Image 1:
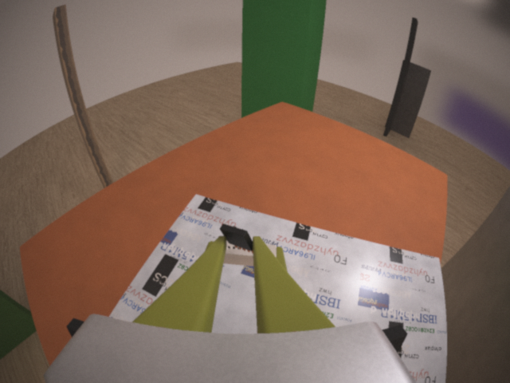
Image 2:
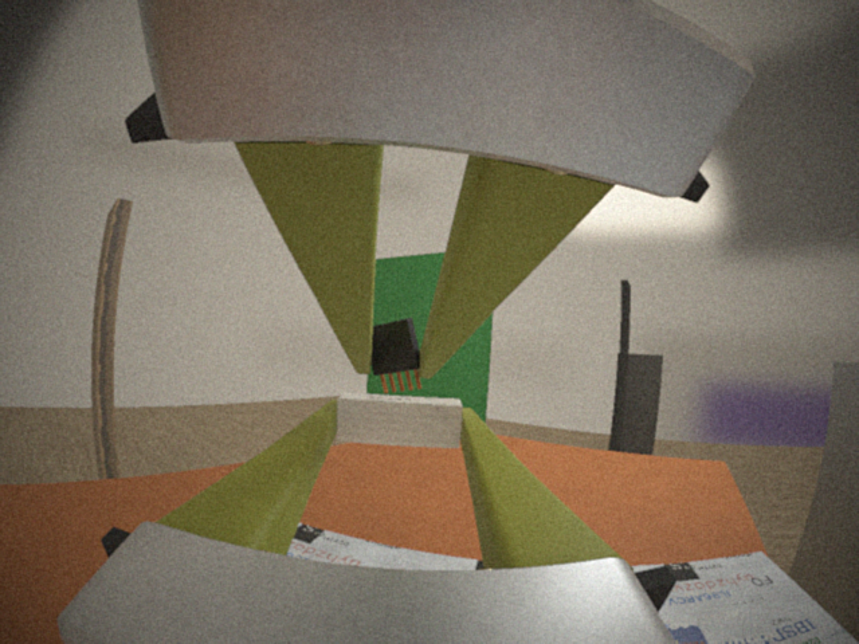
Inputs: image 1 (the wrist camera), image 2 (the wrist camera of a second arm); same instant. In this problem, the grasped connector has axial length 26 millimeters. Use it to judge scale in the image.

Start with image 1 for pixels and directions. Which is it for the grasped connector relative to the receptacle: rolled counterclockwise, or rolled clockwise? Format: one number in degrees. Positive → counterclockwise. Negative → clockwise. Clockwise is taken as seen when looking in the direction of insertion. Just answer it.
-23

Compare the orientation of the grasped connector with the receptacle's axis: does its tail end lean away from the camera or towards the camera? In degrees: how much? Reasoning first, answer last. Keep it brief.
Leading end at [244, 250]
20 mm back along its center line: [235, 234]
If it were straight, that would be at [244, 235]
The difference has a component of 1.6 px away from the camera
At about 1.34 px/mm, that's 1.6 / 1.34 = 1.2 mm
Its tail end leans asin(1.2 / 20) = 3° that way, so its leading end points towards the camera
=> 3° away

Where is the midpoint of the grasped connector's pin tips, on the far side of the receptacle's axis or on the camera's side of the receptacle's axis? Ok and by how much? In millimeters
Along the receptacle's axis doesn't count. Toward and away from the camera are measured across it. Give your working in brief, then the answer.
Image 1: leading end at [244, 250], receptacle at [238, 248]
Image 2: leading end at [402, 391], receptacle at [389, 398]
Let g be the gap along the axis, d the offset away from image 1's camera, and s the offset to the right in image 1
s ≈ 4.3 mm
In image 1 it looks -1.9 mm out along the axis: 0.49 g + 0.87 d - 0.02 s = -1.9
In image 2 it looks 2.9 mm out along the axis: 0.97 g + 0.23 d + 0.03 s = 2.9
Solving: g = 3.9 mm, d = -4.3 mm
=> 4.3 mm to the camera's side

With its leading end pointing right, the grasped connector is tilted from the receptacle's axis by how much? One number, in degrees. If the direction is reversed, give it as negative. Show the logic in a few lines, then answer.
Leading end at [244, 250]
20 mm back along its center line: [235, 234]
If it were straight, that would be at [244, 235]
The difference has a component of 8.5 px left
At about 1.59 px/mm, that's 8.5 / 1.59 = 5.3 mm
Its tail end leans asin(5.3 / 20) = 15° that way, so its leading end points right
=> +15

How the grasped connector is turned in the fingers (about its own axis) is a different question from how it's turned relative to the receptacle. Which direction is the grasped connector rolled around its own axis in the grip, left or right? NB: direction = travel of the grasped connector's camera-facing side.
Left

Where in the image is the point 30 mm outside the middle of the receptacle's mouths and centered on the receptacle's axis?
[236, 224]

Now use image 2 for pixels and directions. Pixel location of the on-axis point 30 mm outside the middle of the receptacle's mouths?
[393, 319]

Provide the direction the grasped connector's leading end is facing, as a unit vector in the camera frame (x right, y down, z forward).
[0.22, 0.98, 0.03]

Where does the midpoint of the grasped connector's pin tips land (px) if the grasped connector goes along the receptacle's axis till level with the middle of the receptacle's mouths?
[402, 401]

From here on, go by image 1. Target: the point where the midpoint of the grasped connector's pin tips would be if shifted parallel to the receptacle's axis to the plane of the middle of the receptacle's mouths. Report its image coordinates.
[245, 252]
